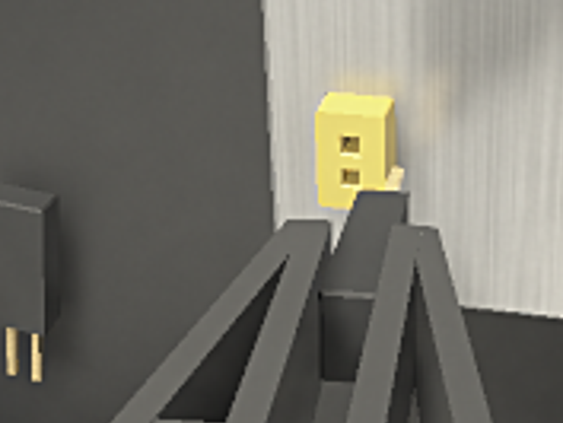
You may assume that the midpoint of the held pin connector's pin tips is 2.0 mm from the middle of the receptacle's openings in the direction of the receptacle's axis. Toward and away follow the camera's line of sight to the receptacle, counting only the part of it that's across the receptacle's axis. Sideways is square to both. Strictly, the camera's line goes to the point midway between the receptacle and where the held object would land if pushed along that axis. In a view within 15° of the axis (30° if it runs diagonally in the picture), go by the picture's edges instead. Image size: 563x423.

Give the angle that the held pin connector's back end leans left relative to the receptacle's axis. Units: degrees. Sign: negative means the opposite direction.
-2
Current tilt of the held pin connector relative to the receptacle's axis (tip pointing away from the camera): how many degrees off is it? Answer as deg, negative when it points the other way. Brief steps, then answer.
If it were straight, the held pin connector would be seen about 31° from end-on
It's seen about 26° from end-on
Its back end leans 31 - 26 = 5° towards the camera, so its tip points away from the camera
So: +5
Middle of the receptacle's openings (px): (350, 162)
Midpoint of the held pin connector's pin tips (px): (397, 189)
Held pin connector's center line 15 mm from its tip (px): (373, 262)
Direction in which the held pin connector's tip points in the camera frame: [0.16, -0.37, 0.91]
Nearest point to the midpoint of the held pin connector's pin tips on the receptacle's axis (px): (345, 172)
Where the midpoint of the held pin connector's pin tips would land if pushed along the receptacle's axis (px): (402, 179)
